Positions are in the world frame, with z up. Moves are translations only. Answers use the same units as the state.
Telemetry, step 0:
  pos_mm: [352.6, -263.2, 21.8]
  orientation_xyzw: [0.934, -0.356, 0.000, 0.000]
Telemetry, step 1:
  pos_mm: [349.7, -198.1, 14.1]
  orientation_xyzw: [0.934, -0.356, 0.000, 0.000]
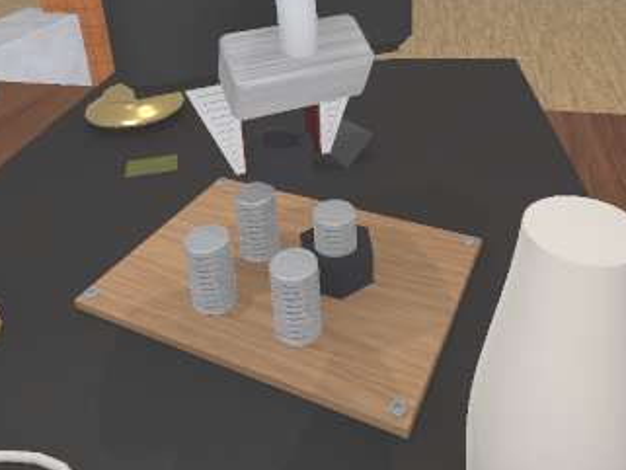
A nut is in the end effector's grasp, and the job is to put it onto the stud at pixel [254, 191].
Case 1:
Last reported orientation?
[0.934, -0.356, 0.000, 0.000]
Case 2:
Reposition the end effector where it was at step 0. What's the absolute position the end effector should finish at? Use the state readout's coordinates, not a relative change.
[352.6, -263.2, 21.8]
